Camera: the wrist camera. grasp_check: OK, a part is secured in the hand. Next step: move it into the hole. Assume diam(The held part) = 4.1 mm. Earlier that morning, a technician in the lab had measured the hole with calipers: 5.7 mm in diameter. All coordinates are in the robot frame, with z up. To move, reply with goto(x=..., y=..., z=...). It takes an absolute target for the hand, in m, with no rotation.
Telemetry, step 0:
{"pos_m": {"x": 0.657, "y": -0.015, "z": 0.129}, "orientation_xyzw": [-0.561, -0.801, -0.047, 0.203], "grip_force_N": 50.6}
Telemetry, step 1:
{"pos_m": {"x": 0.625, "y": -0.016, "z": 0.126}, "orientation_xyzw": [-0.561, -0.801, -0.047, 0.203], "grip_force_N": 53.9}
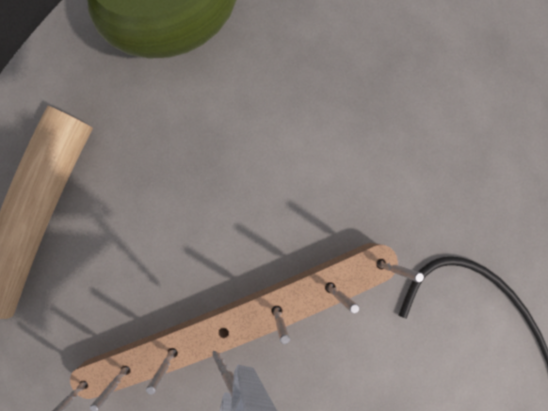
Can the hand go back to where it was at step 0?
goto(x=0.657, y=-0.015, z=0.129)
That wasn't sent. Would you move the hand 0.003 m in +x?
goto(x=0.628, y=-0.016, z=0.126)
